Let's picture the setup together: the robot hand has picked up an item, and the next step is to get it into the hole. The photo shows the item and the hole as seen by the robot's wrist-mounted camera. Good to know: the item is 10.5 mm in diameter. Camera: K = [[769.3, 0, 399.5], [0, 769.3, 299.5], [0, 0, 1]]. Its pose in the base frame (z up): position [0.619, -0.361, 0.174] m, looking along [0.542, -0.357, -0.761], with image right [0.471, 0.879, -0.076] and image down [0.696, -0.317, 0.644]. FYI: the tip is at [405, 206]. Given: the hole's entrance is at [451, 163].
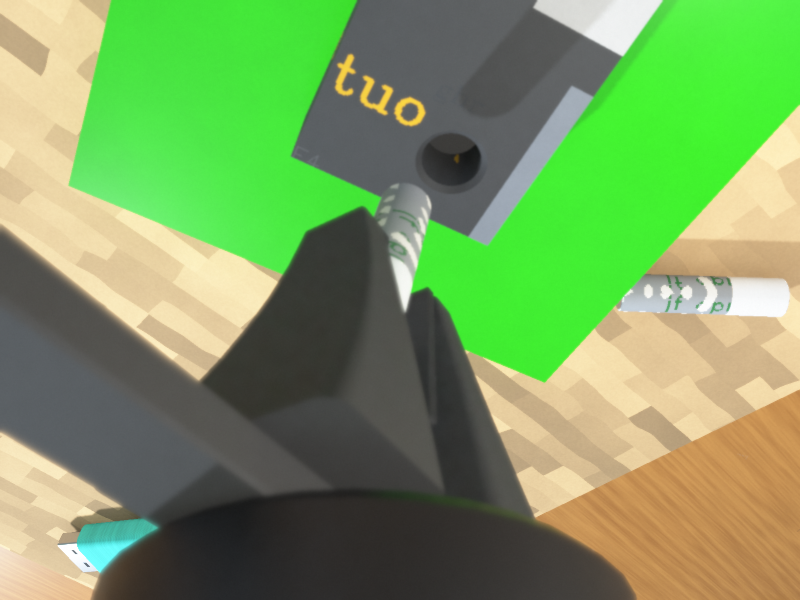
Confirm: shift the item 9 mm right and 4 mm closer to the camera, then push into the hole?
Not yet. Tilt the item's rear end 4.5° right and 6.9° farther from the camera, pivoting on its tip. Then make that move, and push it straight in.
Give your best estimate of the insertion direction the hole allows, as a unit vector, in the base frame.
[0.00, 0.00, -1.00]
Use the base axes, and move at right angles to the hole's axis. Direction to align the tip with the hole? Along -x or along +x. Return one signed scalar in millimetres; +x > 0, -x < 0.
1
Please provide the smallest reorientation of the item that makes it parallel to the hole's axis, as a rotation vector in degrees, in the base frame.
[0, 8, 0]
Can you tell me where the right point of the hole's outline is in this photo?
[481, 165]
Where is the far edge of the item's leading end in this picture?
[403, 228]
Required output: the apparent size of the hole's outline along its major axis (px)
60 px
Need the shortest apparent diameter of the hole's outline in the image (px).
53 px
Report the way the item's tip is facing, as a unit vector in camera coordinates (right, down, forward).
[0.15, -0.54, 0.83]
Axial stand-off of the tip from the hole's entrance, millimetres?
12 mm
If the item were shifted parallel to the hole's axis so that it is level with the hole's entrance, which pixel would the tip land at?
[409, 175]
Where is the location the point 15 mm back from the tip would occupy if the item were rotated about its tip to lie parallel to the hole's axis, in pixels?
[399, 250]
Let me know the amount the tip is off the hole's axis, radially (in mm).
9 mm
